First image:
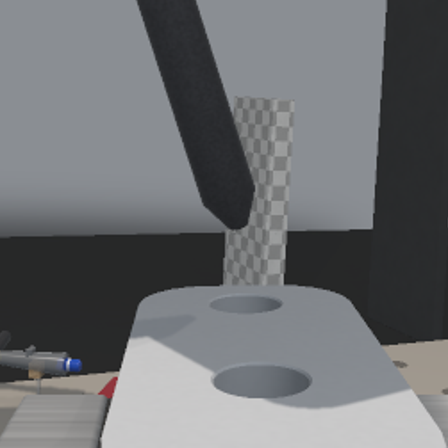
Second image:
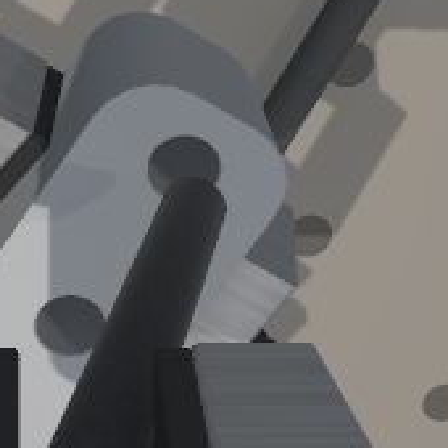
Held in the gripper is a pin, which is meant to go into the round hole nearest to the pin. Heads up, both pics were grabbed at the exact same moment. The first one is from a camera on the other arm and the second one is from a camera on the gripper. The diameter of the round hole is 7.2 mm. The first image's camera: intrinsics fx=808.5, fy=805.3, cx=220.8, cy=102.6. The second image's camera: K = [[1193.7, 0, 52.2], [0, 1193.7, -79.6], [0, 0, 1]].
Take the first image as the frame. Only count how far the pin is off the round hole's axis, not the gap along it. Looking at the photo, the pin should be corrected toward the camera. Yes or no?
Yes

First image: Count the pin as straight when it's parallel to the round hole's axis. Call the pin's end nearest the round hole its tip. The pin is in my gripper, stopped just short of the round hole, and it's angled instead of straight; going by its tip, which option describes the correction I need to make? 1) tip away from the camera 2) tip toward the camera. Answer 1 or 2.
2

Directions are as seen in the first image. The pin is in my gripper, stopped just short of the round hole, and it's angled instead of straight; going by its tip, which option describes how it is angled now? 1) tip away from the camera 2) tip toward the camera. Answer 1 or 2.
1

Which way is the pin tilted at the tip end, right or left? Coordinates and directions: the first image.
Right

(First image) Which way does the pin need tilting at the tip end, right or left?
Left

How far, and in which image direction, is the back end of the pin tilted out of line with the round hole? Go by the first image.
17.1° to the left
